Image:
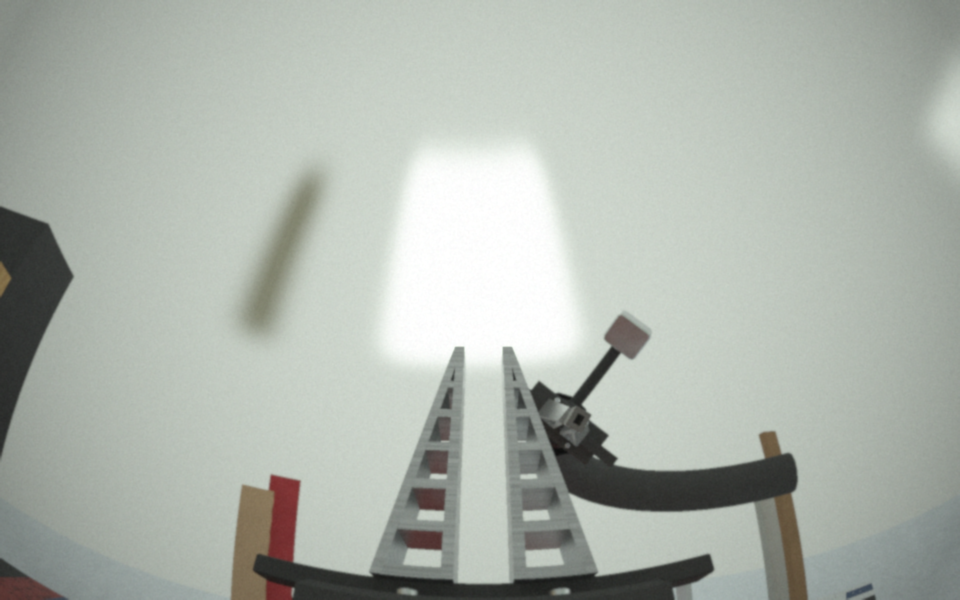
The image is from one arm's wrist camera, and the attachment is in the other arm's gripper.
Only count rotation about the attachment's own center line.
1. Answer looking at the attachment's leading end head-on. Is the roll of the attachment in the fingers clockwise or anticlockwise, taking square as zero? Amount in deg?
Anticlockwise, 9°

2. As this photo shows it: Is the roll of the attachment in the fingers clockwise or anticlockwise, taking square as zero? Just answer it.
Anticlockwise
